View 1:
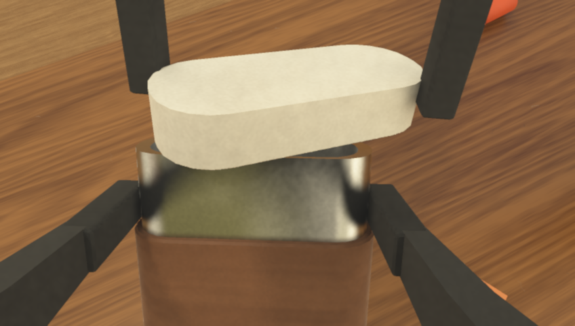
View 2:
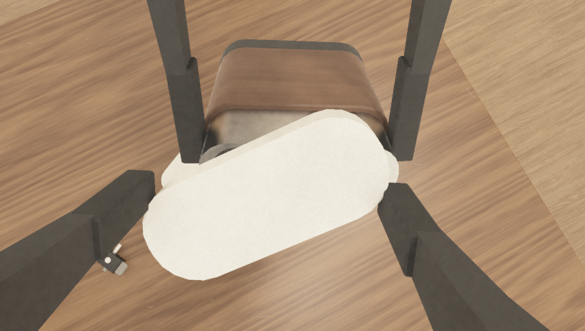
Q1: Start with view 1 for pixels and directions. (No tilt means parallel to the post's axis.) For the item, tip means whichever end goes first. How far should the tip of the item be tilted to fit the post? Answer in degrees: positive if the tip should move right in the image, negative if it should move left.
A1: +2°
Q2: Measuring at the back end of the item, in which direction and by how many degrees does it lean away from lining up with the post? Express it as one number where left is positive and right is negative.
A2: -2°
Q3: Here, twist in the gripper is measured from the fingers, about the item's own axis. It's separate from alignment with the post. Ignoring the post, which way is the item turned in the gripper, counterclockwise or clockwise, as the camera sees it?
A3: It's turned counterclockwise in the gripper.
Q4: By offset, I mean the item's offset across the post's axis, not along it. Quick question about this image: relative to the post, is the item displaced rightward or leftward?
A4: It's displaced rightward.
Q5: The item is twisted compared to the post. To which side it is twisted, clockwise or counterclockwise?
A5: Counterclockwise
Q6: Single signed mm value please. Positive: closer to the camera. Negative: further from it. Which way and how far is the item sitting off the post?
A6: 0.6
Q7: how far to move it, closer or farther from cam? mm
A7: farther, 0.6 mm
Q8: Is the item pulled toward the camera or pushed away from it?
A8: pulled
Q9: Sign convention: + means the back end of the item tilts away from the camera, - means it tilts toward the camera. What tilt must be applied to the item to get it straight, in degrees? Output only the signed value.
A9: +19
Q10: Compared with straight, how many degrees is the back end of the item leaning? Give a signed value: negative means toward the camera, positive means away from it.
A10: -19°
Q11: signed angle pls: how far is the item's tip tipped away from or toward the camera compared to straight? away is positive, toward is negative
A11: +19°
